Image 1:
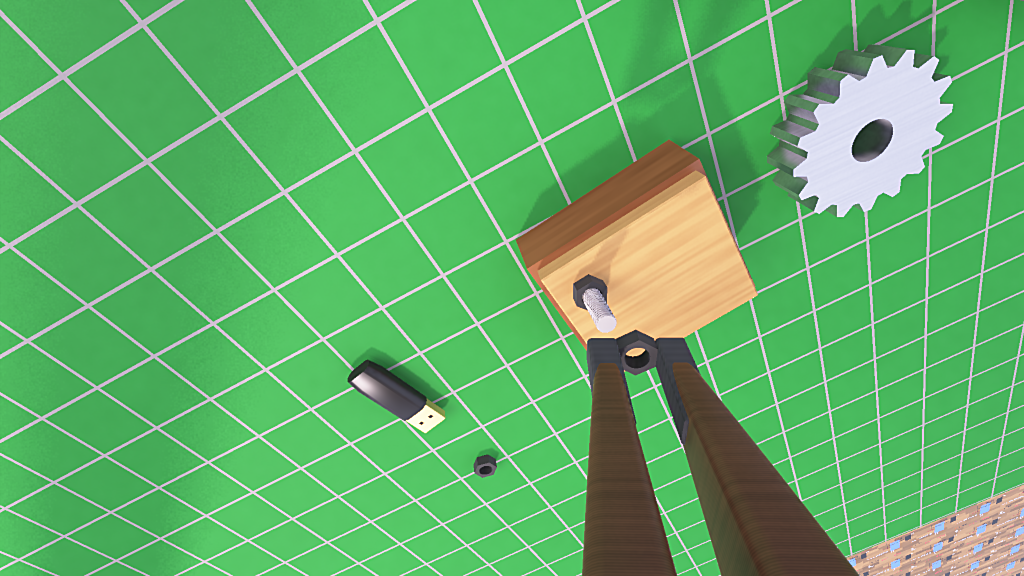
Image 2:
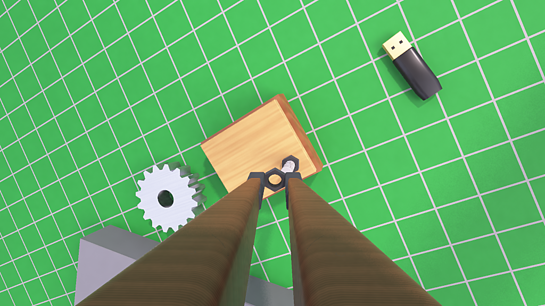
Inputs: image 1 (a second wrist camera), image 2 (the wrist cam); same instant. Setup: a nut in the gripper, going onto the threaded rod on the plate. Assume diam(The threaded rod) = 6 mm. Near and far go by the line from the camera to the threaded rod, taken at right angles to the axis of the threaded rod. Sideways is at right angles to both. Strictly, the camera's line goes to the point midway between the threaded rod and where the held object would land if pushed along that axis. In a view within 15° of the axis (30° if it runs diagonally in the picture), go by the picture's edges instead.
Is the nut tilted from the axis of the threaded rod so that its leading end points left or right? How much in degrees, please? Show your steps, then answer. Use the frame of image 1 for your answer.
Leading end at (633, 346)
10 mm back along its center line: (640, 370)
If it were straight, that would be at (647, 370)
The difference has a component of 6.4 px left
At about 4.15 px/mm, that's 6.4 / 4.15 = 1.5 mm
Its back end leans asin(1.5 / 10) = 9° that way, so its leading end points right
=> 9 degrees right
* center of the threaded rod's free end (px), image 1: (606, 324)
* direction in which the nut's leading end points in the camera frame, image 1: [0.05, -0.49, 0.87]
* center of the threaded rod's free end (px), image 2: (286, 172)
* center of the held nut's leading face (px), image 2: (275, 178)
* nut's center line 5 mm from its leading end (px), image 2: (274, 181)
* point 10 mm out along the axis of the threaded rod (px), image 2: (283, 177)
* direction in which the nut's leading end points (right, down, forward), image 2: [0.03, -0.19, 0.98]
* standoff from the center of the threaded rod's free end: 11.5 mm
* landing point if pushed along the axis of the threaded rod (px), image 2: (279, 172)
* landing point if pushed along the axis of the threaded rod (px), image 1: (619, 322)
